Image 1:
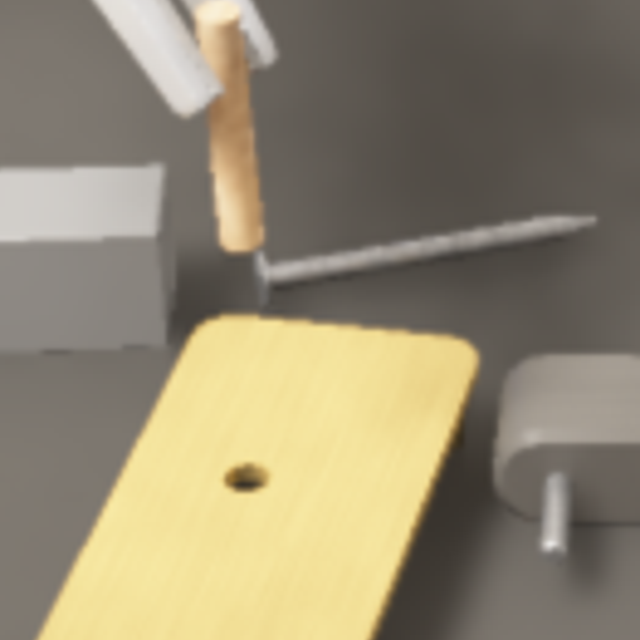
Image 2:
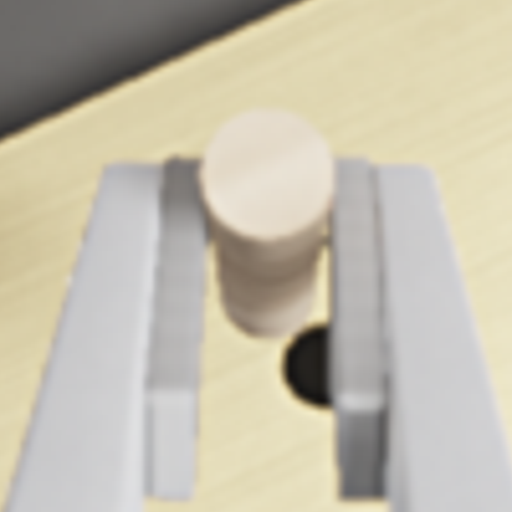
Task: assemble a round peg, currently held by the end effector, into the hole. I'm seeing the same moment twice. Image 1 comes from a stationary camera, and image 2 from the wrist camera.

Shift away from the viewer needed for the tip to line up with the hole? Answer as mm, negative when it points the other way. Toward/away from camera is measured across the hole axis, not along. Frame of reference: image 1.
-3
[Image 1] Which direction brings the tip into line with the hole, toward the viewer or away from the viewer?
toward
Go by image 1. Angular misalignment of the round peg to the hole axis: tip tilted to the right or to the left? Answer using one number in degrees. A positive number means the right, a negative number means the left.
1
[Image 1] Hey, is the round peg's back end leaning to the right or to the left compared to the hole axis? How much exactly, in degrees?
1° left
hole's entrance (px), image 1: (247, 478)
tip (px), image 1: (242, 239)
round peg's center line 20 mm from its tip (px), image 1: (230, 128)
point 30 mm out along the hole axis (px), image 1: (233, 320)
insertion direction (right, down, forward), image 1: [0.04, 0.87, 0.49]
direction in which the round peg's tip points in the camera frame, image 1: [0.06, 0.86, 0.50]
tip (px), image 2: (267, 291)
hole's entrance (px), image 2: (324, 365)
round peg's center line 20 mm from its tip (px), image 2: (267, 240)
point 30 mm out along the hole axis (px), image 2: (326, 311)
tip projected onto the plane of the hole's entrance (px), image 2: (276, 371)
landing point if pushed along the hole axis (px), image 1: (261, 464)
